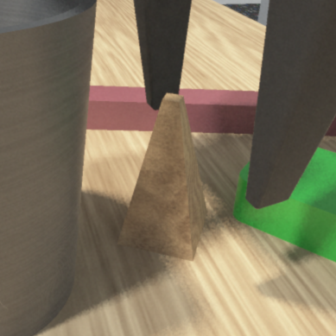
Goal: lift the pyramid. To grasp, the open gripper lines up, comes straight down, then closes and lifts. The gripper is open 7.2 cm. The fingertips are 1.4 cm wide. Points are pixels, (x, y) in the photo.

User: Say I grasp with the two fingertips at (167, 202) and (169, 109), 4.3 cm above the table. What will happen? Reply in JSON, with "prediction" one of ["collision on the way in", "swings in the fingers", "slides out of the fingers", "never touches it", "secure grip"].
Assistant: {"prediction": "secure grip"}
